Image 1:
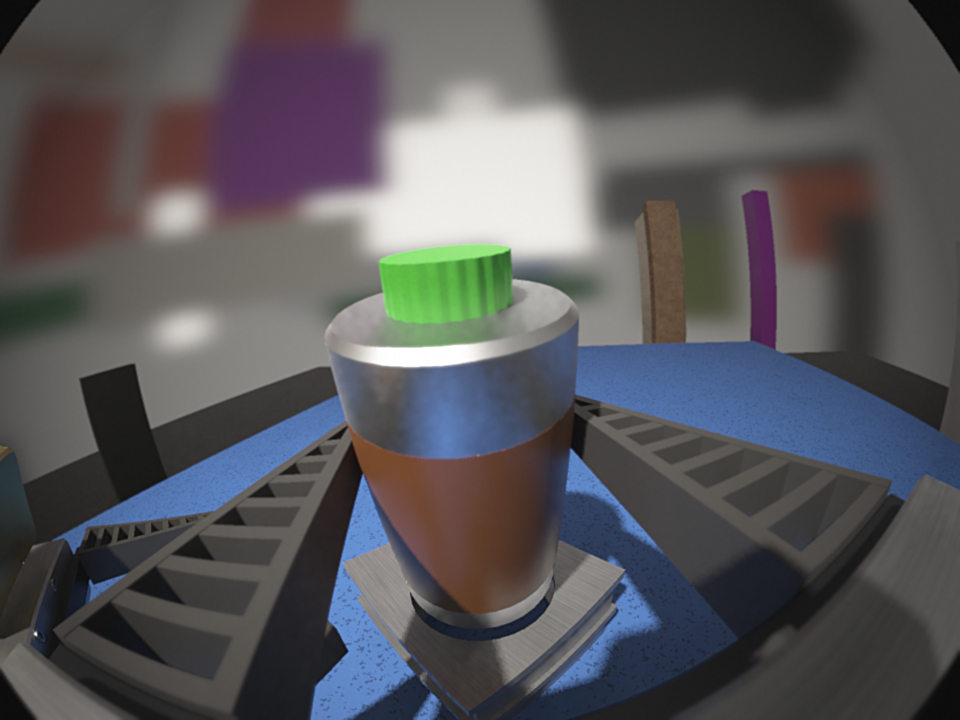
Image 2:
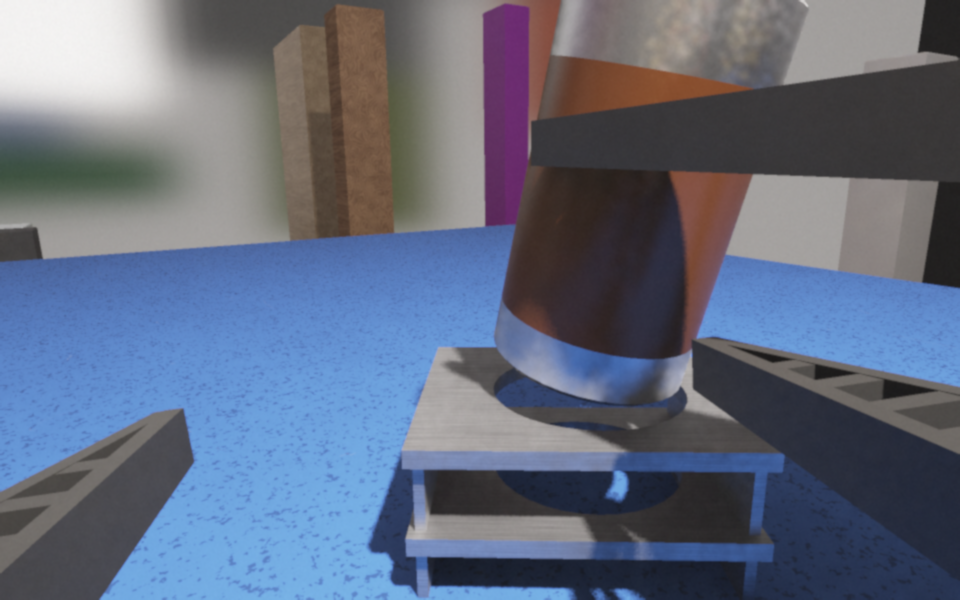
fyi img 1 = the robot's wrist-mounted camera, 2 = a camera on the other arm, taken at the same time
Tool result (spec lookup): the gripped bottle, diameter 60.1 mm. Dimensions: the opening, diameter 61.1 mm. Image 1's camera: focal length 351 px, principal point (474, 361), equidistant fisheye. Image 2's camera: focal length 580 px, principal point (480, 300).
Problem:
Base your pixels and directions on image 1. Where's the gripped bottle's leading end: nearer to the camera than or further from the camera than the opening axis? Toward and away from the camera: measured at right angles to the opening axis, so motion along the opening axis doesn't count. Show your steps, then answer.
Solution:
Image 1: bottom at (479, 565), opening at (482, 583)
Image 2: bottom at (584, 357), opening at (587, 388)
Let g be the gap along the axis, d the offset away from image 1's camera, and s the offset to the right in image 1
s ≈ -0.1 mm
In image 1 it looks 8.0 mm out along the axis: 0.68 g + 0.74 d = 8.0
In image 2 it looks -1.4 mm across the axis (right is positive): -0.89 d + 0.46 s = -1.4
Solving: g = 10.1 mm, d = 1.5 mm
Answer: further
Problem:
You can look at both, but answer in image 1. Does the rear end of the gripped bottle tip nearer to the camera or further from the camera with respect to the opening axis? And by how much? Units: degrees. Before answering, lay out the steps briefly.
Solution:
If it were straight, the gripped bottle would be seen about 46° from end-on
It's seen about 32° from end-on
Its rear end leans 46 - 32 = 14° nearer to the camera, so its bottom points further from the camera
Answer: 14° nearer
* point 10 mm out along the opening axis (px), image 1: (479, 568)
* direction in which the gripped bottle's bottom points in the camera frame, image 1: [0.07, 0.91, 0.42]
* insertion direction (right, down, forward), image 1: [0.09, 0.98, 0.19]
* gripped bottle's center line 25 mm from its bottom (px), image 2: (603, 285)
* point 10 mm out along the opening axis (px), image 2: (588, 359)
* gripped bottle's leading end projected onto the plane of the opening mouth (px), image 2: (583, 387)
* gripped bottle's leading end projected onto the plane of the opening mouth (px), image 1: (481, 581)
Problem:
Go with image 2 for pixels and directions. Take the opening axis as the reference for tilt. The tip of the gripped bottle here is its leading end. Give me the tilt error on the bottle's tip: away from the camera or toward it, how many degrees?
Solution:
Away from the camera, 6°
